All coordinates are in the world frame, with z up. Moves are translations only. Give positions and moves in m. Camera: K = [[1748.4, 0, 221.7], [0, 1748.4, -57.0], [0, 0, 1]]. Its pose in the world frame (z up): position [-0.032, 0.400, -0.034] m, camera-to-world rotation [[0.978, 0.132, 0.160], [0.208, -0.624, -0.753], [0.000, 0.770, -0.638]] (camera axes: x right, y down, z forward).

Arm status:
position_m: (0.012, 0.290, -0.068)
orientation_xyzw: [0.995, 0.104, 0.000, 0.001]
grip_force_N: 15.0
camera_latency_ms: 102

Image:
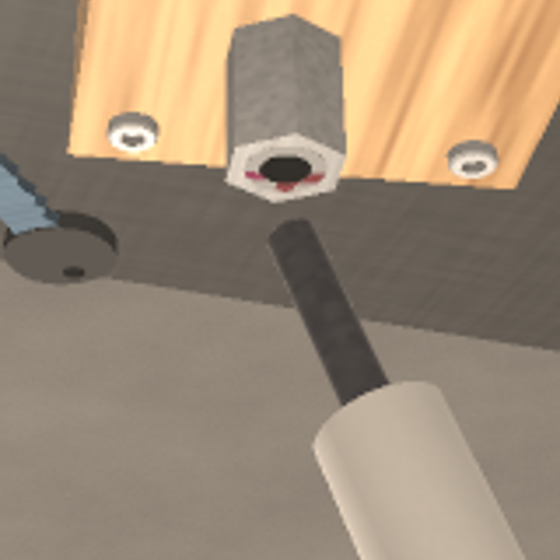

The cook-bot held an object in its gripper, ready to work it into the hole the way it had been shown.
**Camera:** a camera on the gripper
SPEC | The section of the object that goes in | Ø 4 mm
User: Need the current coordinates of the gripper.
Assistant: (0.012, 0.290, -0.068)
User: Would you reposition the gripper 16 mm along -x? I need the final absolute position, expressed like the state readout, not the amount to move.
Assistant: (-0.004, 0.290, -0.068)
